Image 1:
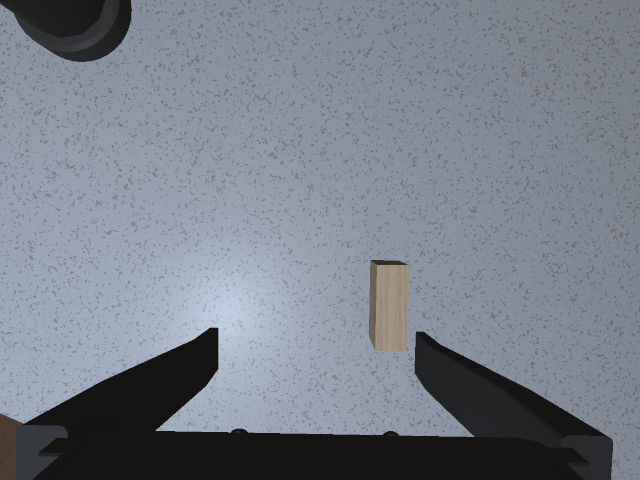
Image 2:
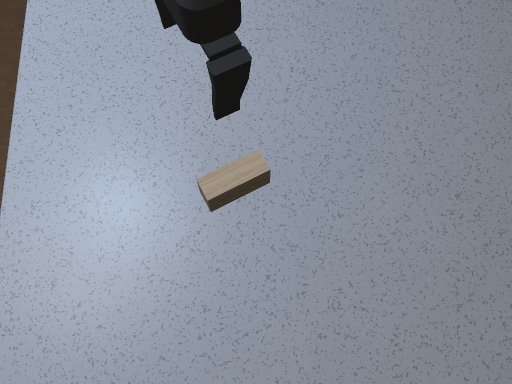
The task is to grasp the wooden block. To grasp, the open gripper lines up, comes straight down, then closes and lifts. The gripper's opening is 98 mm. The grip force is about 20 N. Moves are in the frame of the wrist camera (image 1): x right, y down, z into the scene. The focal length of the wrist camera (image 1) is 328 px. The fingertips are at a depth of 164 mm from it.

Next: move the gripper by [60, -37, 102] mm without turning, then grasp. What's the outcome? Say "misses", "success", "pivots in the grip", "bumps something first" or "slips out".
success

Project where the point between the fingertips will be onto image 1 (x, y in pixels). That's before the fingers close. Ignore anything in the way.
[392, 262]

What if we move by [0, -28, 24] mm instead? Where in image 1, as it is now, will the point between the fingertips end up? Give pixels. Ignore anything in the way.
[317, 287]

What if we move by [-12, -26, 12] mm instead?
[293, 294]

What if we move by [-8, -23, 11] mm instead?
[302, 301]

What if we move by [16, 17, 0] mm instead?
[348, 384]

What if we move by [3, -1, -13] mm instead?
[322, 358]

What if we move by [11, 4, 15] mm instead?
[336, 349]

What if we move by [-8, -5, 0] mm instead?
[301, 340]

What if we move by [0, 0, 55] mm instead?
[317, 322]
